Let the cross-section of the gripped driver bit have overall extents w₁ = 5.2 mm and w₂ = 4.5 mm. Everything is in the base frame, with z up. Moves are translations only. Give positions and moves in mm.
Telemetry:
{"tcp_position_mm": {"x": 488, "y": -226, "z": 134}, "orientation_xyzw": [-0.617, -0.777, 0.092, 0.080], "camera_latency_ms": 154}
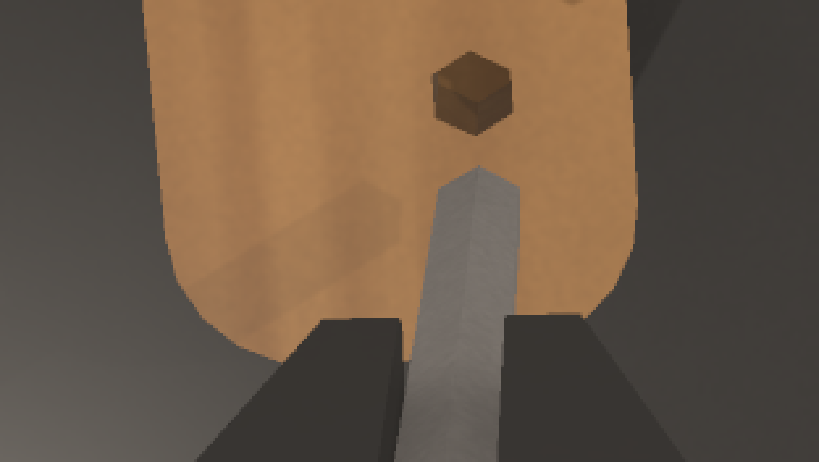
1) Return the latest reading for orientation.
[-0.617, -0.777, 0.092, 0.080]
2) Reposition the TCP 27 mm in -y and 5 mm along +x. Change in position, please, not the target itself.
{"x": 5, "y": -27, "z": 0}
